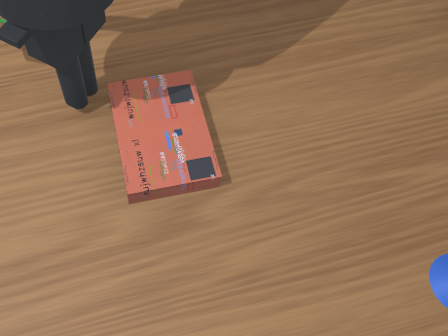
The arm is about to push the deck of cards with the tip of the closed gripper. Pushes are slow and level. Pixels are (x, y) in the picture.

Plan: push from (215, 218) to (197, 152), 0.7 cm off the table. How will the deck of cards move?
It slides, and turns counterclockwise by about 25° (seen from above).

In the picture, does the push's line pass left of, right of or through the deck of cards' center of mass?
Right of it

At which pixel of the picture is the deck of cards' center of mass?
(161, 133)

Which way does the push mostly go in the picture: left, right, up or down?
up
